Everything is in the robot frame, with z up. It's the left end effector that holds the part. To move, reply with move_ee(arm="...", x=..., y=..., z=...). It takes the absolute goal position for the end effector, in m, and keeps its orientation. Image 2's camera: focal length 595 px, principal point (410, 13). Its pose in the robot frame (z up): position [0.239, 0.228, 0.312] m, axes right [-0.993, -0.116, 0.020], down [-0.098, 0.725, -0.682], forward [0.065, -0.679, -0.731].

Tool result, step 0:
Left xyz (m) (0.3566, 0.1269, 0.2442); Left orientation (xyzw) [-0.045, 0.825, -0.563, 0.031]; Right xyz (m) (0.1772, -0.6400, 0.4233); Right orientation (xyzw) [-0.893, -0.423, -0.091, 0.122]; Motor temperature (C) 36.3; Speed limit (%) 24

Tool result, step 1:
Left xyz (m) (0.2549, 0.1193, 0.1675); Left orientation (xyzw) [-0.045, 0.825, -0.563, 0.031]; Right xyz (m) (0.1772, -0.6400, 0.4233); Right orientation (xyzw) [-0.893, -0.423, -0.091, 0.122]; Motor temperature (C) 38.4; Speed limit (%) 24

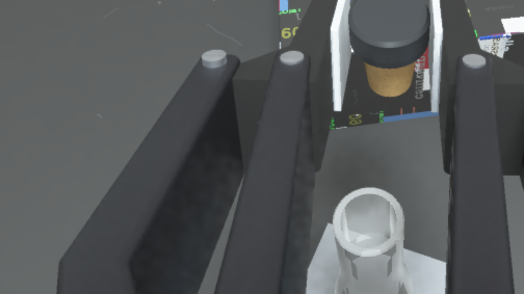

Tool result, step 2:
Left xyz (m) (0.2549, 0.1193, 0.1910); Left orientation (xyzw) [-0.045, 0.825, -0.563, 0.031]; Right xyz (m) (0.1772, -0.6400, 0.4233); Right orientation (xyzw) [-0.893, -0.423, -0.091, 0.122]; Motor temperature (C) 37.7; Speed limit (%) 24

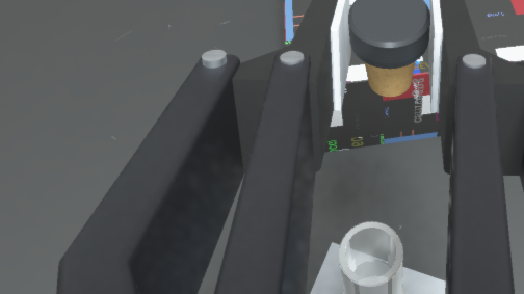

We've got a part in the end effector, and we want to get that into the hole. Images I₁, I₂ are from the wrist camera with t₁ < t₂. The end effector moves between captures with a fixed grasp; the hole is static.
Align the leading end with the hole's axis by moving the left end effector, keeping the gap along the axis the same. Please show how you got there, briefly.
Now at (0.2549, 0.1193, 0.1910)
Move by (0.0013, 0.0353, 0.0000)
x: 0.2549 + 0.0013 = 0.2562
y: 0.1193 + 0.0353 = 0.1546
z: 0.1910 + 0.0000 = 0.1910
Answer: move_ee(arm="left", x=0.2562, y=0.1546, z=0.1910)
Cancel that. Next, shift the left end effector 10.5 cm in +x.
move_ee(arm="left", x=0.3599, y=0.1193, z=0.1910)
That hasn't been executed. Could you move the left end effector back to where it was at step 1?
move_ee(arm="left", x=0.2549, y=0.1193, z=0.1675)
